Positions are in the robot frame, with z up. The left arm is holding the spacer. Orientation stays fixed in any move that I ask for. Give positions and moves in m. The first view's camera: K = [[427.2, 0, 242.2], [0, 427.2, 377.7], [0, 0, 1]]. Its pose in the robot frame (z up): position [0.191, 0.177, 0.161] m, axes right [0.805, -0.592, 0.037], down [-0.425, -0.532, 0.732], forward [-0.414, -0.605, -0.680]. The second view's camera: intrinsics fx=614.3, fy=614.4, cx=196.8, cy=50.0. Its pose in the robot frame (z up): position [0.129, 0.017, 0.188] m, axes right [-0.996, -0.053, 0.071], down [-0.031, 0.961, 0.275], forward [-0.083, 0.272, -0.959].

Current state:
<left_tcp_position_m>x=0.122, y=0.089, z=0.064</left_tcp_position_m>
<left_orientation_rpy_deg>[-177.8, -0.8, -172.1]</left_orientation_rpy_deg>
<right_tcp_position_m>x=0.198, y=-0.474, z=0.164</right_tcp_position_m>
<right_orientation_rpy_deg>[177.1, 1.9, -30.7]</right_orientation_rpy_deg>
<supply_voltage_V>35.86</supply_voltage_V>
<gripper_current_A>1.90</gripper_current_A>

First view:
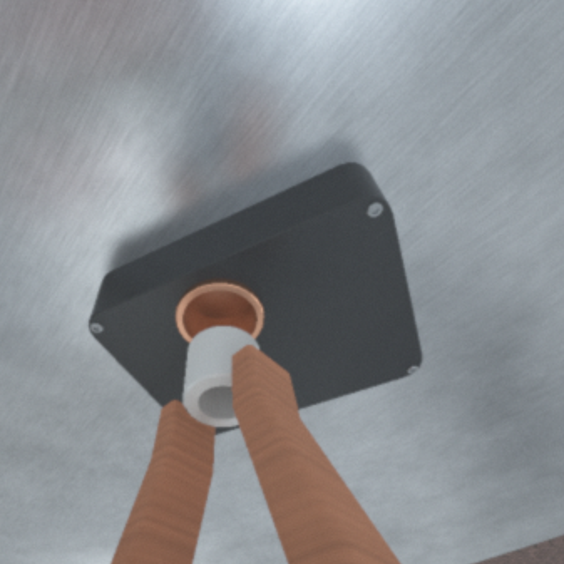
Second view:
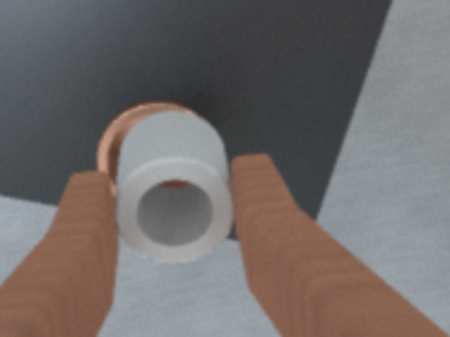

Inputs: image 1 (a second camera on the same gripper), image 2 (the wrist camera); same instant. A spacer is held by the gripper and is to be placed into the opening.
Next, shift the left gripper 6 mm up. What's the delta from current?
x=0.000, y=0.000, z=0.006
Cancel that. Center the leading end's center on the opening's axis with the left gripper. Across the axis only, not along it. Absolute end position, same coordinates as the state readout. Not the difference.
x=0.125, y=0.095, z=0.064
